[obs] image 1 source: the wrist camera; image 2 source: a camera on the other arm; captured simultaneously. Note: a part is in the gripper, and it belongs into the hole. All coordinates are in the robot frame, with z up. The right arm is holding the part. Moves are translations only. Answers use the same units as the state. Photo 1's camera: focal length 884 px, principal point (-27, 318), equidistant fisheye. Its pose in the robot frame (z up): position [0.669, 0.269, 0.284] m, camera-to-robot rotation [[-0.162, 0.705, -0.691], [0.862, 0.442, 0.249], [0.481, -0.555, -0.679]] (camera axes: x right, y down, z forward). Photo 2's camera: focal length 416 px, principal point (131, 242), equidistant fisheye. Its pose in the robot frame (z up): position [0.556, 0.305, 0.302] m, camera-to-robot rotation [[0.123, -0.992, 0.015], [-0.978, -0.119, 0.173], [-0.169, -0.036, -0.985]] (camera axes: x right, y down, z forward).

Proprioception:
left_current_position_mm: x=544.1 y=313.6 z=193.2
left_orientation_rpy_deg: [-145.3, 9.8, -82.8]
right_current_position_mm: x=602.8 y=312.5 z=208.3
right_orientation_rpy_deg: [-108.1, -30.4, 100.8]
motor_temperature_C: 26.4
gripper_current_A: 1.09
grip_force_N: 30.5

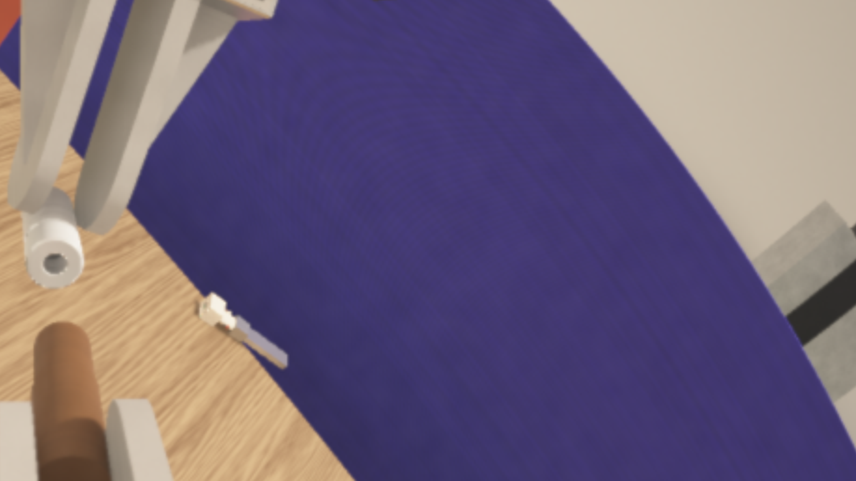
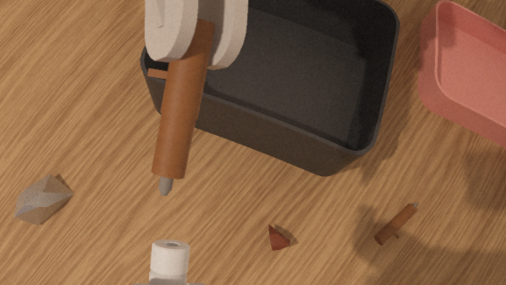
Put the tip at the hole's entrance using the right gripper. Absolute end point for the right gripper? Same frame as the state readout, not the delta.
x=590.2 y=308.8 z=209.8
